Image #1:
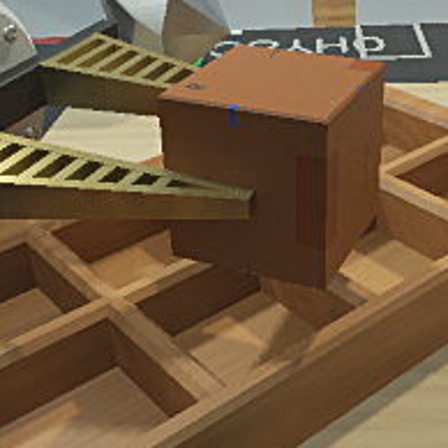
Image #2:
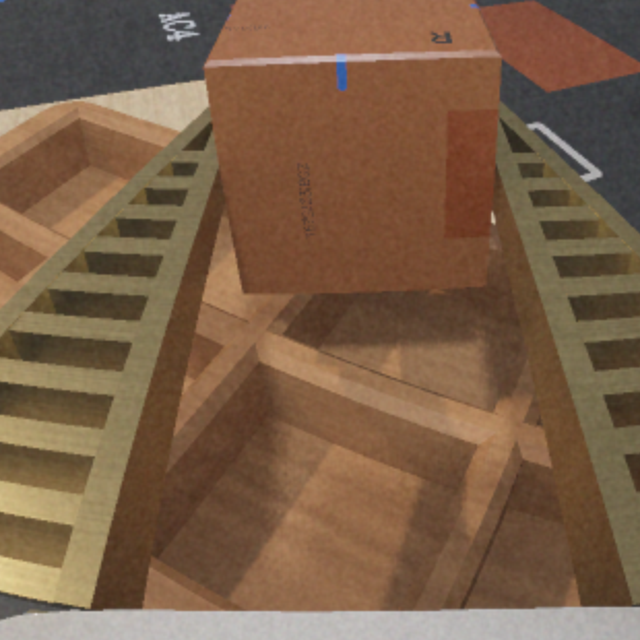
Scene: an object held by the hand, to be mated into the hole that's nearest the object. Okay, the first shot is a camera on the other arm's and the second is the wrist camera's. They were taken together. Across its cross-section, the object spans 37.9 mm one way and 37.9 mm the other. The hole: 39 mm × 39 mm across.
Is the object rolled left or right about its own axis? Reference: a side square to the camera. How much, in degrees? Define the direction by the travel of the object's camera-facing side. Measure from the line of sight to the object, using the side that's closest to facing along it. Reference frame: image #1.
left, 24.1°
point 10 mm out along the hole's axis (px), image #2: [430, 251]

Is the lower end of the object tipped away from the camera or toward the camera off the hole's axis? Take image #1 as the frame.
toward

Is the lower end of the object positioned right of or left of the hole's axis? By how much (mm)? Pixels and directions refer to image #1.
right, 9.9 mm

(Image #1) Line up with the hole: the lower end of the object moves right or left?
left
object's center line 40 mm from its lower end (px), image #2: [353, 6]

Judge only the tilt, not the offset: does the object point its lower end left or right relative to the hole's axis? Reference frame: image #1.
left

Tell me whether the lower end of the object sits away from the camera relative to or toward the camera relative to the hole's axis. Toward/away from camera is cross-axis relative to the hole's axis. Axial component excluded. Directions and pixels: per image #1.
away

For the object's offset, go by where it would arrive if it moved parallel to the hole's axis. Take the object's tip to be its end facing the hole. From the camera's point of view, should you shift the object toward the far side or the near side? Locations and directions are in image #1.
The near side
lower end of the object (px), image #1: [279, 234]
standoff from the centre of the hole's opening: 12.7 mm
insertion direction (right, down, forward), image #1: [0.04, 0.86, 0.51]

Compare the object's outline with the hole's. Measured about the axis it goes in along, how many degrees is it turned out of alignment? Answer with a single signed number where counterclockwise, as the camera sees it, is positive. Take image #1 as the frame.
+26.8 degrees

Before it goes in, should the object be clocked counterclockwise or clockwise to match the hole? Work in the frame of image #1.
clockwise
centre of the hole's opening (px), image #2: [427, 292]
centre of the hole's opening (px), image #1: [243, 299]
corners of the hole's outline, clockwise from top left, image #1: [132, 297], [256, 237], [357, 301], [226, 378]
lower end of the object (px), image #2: [363, 222]
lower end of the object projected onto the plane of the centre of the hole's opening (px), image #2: [363, 274]
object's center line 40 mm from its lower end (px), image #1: [276, 77]
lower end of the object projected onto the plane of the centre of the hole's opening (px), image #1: [282, 276]
